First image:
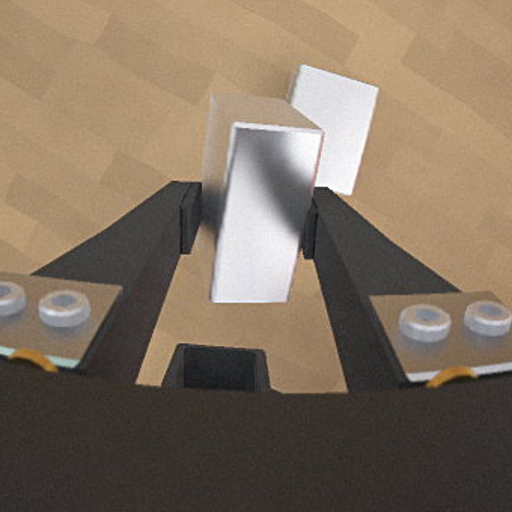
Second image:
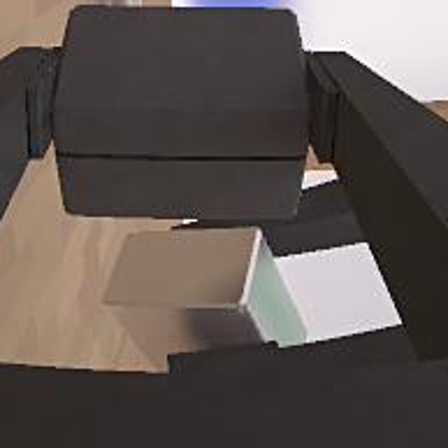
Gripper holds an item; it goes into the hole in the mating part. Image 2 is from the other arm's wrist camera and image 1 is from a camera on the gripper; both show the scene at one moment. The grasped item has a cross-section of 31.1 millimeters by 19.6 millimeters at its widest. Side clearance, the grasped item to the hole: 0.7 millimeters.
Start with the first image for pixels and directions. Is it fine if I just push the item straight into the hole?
Not yet. Tilt the item's rear end 4° left and 21° to the far side, pivoting on its leading end. Roll it 14° clockwise, as seen from its rear end. Move the item 3 mm left. Then push it straight in.
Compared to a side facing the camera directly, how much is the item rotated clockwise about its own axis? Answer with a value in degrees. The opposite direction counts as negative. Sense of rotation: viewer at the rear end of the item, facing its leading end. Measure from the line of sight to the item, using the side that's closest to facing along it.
-16
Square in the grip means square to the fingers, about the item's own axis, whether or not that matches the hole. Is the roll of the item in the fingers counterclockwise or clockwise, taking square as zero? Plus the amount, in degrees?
13° counterclockwise
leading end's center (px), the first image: (237, 268)
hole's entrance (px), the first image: (218, 370)
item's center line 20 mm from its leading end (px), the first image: (248, 197)
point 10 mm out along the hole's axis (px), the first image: (220, 335)
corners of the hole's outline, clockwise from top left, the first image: (185, 346), (256, 351), (260, 399), (170, 391)
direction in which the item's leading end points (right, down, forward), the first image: [-0.14, 0.95, 0.28]
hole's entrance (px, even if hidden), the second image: (181, 160)
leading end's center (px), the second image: (179, 265)
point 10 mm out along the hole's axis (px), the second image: (180, 196)
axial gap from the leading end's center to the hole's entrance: 28 mm
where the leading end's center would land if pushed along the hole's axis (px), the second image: (181, 173)
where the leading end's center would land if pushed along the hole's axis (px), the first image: (230, 370)
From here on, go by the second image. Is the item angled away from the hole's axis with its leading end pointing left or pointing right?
left
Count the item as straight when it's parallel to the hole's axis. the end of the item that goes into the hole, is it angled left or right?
left
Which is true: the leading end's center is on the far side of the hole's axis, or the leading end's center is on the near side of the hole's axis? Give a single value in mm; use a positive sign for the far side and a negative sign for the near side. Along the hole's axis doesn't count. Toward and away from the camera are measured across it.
-3
